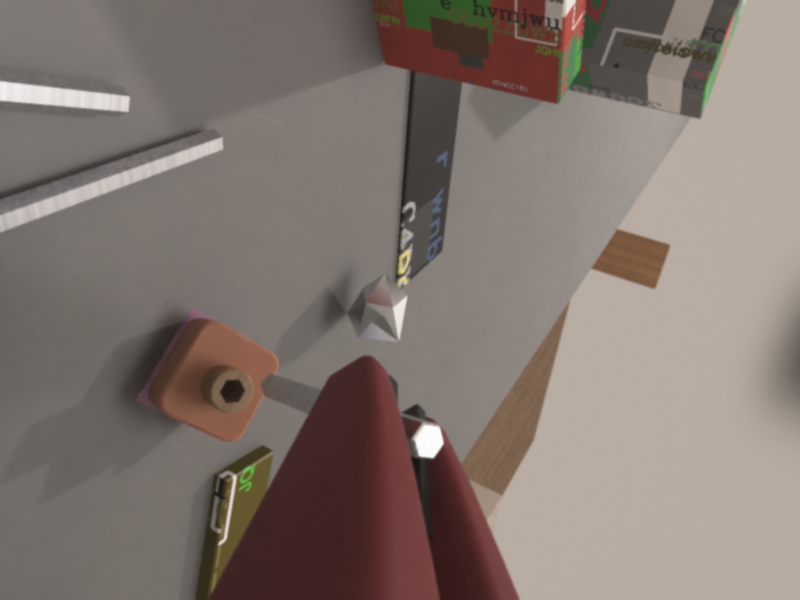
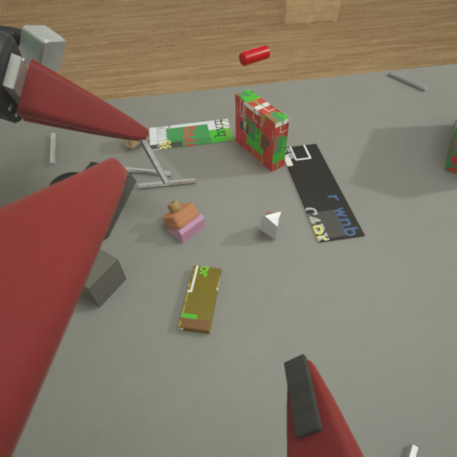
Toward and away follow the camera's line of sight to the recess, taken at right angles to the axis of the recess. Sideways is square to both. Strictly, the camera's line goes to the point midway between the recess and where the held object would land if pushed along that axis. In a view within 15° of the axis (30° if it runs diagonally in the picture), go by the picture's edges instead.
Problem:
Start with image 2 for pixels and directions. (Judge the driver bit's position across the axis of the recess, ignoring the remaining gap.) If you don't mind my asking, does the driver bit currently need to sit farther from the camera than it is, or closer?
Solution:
closer

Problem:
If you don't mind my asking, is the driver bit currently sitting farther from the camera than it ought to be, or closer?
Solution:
farther

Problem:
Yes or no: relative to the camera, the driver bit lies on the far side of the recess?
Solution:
Yes

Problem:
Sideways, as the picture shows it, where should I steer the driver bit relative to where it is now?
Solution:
Further left
